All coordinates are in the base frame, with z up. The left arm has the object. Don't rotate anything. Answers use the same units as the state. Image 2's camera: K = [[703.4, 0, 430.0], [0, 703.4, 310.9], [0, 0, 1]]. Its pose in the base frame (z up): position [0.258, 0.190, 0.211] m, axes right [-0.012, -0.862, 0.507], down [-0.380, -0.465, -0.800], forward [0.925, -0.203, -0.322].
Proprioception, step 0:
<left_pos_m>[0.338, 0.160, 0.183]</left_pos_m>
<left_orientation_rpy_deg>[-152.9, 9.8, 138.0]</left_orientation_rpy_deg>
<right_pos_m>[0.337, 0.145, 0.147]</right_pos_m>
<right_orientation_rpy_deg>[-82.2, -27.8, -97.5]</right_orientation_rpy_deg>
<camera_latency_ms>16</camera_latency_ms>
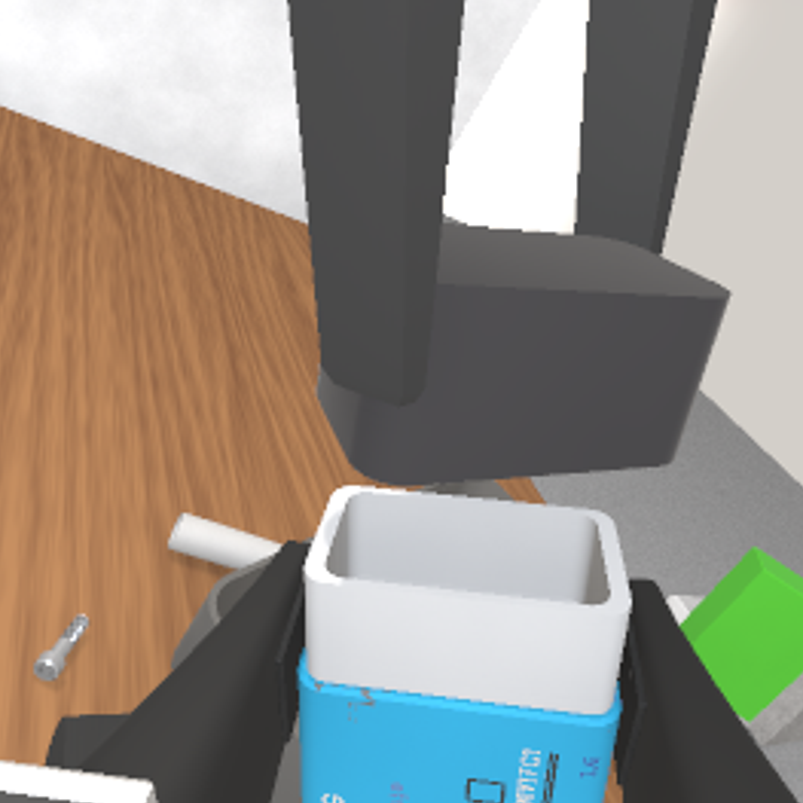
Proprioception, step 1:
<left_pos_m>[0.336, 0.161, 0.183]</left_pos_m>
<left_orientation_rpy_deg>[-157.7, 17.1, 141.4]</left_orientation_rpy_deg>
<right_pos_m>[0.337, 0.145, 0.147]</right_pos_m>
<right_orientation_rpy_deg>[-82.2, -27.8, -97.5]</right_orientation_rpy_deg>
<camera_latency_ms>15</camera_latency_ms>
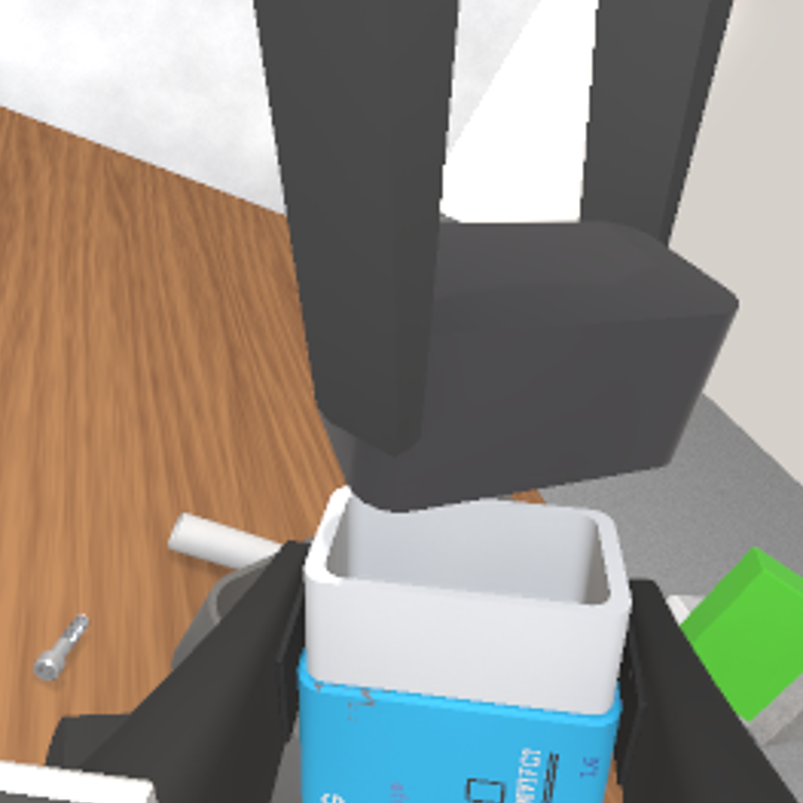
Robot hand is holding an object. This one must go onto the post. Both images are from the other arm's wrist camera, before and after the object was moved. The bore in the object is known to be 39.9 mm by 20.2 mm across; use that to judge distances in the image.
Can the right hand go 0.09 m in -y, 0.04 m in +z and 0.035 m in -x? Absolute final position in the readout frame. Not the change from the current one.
[0.302, 0.055, 0.187]
